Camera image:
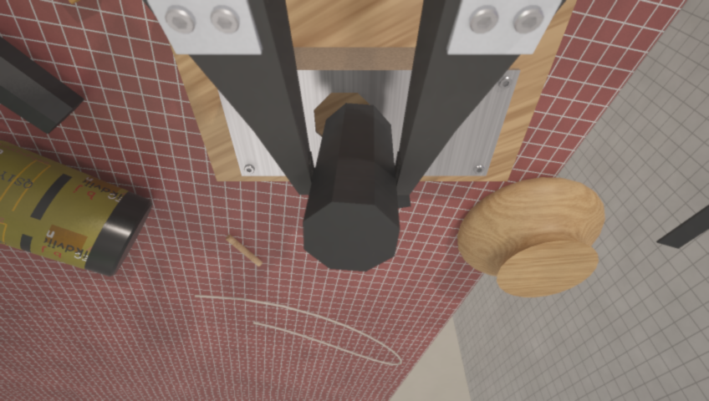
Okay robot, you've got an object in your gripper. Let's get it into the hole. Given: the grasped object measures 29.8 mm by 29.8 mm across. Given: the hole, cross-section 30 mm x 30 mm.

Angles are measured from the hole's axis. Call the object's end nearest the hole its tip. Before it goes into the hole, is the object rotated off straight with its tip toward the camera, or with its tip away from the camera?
It's rotated with its tip away from the camera.
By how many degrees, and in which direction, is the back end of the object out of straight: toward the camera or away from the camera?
4°, toward the camera
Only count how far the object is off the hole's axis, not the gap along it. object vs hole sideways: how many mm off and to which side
6.2 mm, right
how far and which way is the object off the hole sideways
6.2 mm right
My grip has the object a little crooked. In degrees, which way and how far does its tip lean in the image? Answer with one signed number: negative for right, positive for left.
-2°
